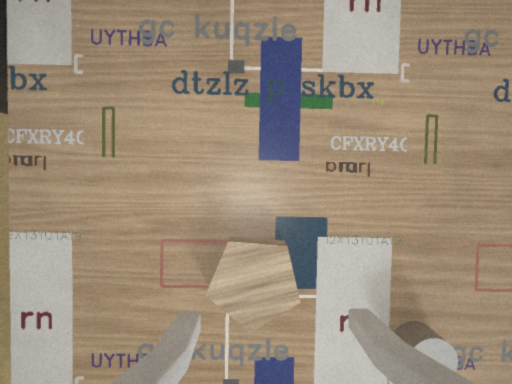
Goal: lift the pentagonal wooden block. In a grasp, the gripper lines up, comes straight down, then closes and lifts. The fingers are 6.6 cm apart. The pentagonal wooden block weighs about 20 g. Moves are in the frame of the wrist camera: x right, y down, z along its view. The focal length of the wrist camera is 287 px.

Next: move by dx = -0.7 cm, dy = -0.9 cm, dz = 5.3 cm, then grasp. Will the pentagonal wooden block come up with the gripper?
Yes

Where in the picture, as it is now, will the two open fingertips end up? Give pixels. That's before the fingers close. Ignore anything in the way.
(205, 270) and (310, 268)

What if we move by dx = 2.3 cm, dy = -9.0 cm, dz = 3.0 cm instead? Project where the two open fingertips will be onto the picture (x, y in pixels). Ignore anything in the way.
(252, 133) and (371, 132)

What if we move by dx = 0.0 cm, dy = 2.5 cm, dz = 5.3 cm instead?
(216, 323) and (321, 321)

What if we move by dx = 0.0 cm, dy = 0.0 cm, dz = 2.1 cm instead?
(208, 303) and (335, 301)

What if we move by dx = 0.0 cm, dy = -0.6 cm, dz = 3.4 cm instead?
(212, 284) and (329, 282)

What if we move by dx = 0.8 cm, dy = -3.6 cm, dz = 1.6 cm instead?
(222, 236) and (353, 234)

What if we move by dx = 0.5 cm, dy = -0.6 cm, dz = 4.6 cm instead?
(224, 277) and (332, 275)
